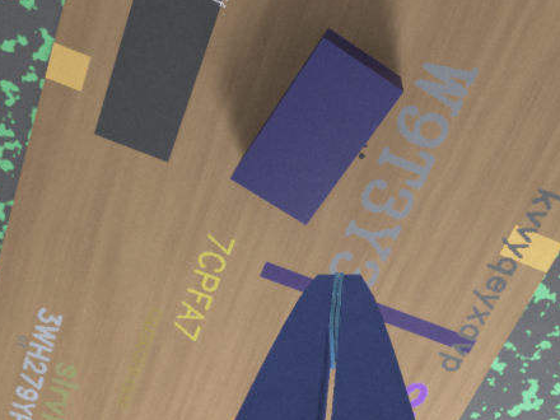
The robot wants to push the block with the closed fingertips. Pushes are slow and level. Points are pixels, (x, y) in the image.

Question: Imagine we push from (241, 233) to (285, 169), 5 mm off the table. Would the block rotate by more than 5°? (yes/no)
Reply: no

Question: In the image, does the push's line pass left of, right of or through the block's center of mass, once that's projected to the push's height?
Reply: Through it

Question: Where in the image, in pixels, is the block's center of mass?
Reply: (317, 126)

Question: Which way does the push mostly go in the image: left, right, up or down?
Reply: up
